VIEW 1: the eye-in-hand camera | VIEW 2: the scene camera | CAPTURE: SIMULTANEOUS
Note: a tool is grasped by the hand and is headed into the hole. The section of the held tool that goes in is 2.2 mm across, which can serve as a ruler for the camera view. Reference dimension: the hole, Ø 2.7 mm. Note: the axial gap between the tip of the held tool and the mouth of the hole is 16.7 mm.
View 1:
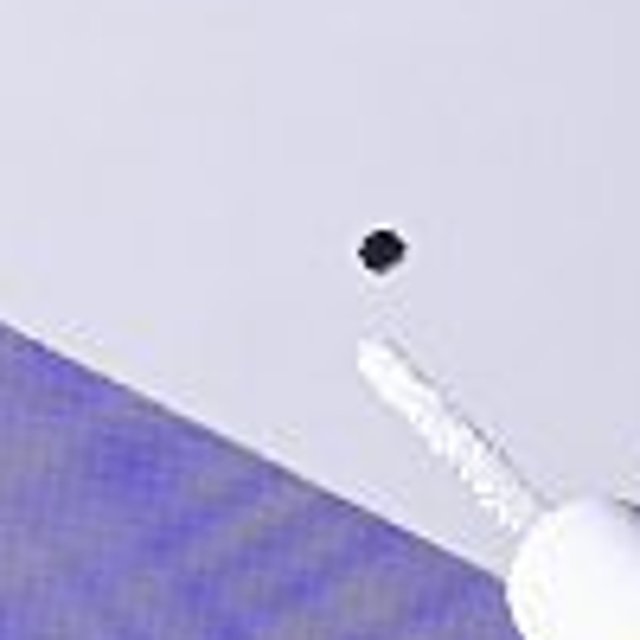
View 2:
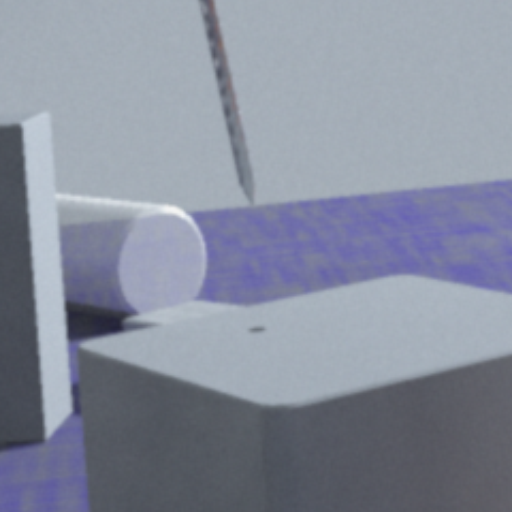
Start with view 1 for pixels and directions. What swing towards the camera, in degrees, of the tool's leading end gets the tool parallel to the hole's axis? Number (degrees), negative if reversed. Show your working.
Leading end at (361, 341)
30 mm back along its center line: (535, 520)
If it were straight, that would be at (317, 569)
The difference has a component of 73.3 px closer to the camera
At about 19.28 px/mm, that's 73.3 / 19.28 = 3.8 mm
Its rear end leans asin(3.8 / 30) = 7° that way, so its leading end points farther from the camera
Answer: 7
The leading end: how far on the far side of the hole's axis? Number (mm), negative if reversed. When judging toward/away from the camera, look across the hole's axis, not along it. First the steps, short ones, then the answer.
View 1: leading end at (361, 341), hole at (383, 252)
View 2: leading end at (252, 204), hole at (256, 329)
Let g be the gap along the axis, d the offset away from view 1's camera, and s the offset to the right in view 1
s ≈ -0.2 mm
In view 1 it looks 4.9 mm out along the axis: 0.35 g + 0.94 d = 4.9
In view 2 it looks 16.2 mm out along the axis: 0.98 g + 0.14 d - 0.15 s = 16.2
Solving: g = 16.6 mm, d = -1.0 mm
Answer: -1.0
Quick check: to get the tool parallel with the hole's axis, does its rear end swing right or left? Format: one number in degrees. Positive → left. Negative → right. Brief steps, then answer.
Leading end at (361, 341)
30 mm back along its center line: (535, 520)
If it were straight, that would be at (317, 569)
The difference has a component of 204.8 px right
At about 21.14 px/mm, that's 204.8 / 21.14 = 9.7 mm
Its rear end leans asin(9.7 / 30) = 19° that way, so its leading end points left
Answer: 19
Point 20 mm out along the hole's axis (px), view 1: (358, 381)
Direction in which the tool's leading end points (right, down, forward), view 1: [-0.36, -0.32, 0.88]
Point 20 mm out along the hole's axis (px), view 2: (244, 179)
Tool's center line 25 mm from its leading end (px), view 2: (215, 35)
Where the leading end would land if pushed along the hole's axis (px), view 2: (262, 330)
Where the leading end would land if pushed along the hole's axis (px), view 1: (382, 235)
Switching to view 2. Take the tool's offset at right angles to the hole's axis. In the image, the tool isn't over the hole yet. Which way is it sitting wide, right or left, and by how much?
Right, 0.9 mm
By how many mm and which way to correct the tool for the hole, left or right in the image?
0.9 mm left
